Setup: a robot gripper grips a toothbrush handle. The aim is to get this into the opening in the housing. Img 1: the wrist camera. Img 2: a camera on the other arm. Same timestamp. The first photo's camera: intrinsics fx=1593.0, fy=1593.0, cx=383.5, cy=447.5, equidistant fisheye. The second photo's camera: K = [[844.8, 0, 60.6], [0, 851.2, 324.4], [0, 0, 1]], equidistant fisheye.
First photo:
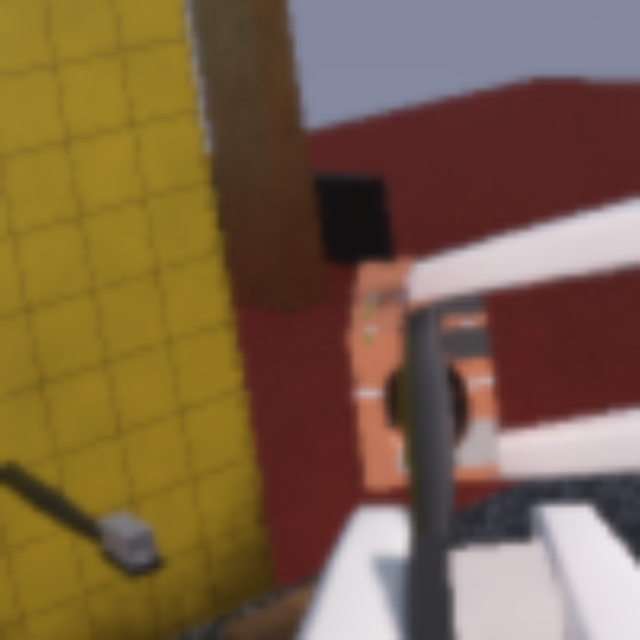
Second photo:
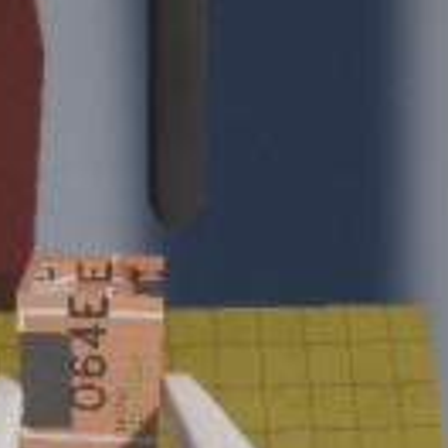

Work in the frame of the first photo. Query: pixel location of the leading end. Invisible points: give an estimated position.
(423, 334)

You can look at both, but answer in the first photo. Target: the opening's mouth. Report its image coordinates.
(426, 408)

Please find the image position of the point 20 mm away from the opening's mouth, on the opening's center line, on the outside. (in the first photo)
(428, 442)

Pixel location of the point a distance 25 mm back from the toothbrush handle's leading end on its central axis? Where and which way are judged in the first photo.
(424, 374)

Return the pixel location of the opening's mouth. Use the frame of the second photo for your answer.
(94, 273)

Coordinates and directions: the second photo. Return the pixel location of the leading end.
(174, 222)

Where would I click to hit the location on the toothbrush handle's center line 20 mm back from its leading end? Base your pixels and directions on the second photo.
(176, 118)

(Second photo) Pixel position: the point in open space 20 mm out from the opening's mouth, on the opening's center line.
(94, 174)

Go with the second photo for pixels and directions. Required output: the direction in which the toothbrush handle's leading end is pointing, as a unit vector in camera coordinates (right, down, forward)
[0.02, 0.92, 0.39]

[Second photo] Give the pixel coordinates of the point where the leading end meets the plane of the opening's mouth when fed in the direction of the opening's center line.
(172, 277)

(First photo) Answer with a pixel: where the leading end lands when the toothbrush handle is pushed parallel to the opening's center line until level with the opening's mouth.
(422, 319)

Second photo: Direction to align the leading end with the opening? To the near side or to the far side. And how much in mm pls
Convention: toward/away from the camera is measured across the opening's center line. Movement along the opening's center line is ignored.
1.2 mm to the far side

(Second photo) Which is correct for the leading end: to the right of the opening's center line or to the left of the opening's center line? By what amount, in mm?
15.6 mm right

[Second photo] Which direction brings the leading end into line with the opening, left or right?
left

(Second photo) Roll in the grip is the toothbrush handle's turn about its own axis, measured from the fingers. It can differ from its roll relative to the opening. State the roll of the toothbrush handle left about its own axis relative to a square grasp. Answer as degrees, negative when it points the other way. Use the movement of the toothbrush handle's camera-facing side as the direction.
-4.7
